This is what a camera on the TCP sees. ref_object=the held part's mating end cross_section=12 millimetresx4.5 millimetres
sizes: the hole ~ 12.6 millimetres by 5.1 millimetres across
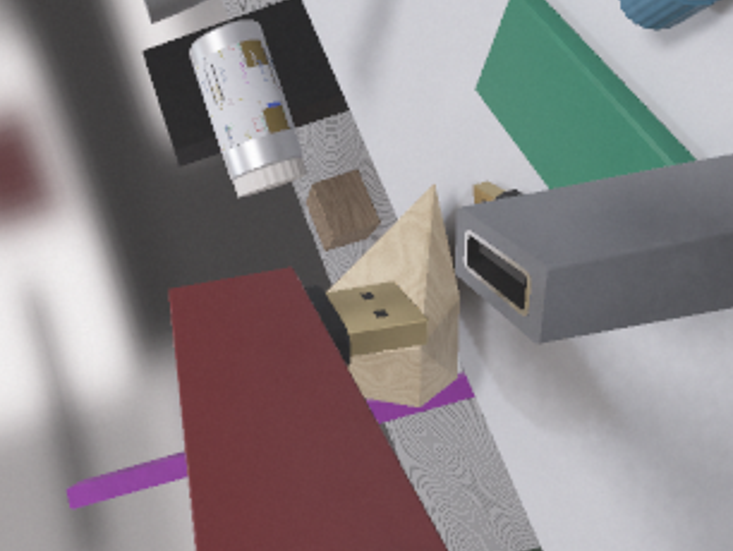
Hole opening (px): [494, 270]
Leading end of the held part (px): [411, 310]
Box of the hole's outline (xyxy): [466, 233, 527, 312]
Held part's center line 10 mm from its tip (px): [346, 321]
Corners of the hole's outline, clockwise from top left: [468, 233], [527, 276], [524, 312], [466, 265]
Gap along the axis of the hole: 6 mm
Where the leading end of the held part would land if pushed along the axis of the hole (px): [451, 303]
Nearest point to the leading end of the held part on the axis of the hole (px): [446, 279]

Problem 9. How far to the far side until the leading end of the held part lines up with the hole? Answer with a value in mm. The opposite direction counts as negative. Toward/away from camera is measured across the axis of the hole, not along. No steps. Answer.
-15

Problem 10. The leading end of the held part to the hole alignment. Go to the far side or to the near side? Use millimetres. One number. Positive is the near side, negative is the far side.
15

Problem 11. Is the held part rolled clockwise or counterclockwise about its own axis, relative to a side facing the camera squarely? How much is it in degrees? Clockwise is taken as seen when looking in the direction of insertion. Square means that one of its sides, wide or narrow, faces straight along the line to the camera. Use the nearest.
36° clockwise

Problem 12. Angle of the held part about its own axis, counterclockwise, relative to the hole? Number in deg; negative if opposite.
1

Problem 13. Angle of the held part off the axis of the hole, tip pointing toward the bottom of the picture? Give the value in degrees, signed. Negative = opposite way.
1

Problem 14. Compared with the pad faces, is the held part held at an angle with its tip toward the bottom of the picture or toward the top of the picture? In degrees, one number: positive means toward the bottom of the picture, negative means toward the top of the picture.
0
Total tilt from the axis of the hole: 1°
